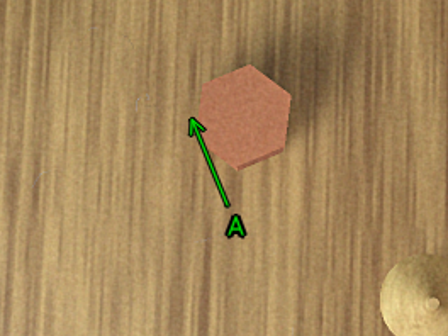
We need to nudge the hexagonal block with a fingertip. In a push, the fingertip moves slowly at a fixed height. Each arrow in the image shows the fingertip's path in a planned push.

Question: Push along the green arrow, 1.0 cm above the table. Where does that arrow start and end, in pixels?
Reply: From (227, 205) to (192, 119)

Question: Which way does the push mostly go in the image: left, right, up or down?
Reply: up

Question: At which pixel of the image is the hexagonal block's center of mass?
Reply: (243, 119)

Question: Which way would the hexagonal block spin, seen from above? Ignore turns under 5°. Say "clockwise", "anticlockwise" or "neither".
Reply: clockwise
